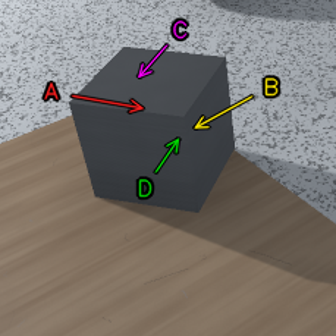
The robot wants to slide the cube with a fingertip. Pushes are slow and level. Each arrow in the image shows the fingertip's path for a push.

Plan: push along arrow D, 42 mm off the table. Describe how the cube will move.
It slides, and turns counterclockwise by about 20° (seen from above).
